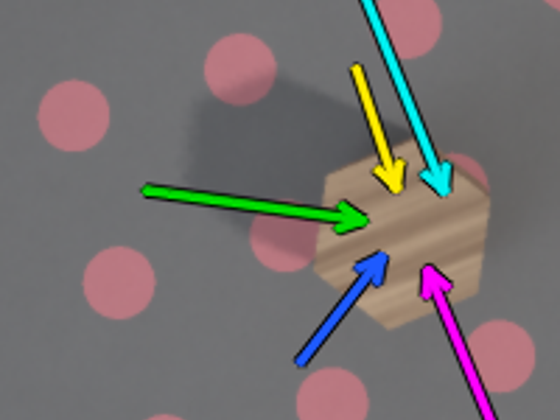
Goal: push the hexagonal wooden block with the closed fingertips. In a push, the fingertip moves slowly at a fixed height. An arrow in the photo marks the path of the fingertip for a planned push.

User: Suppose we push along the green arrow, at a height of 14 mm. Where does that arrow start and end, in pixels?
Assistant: From (146, 190) to (362, 220)

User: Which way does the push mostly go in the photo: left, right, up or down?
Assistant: right

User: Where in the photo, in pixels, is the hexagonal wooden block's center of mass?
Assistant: (405, 224)

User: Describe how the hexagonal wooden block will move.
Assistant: It slides along with almost no turn.
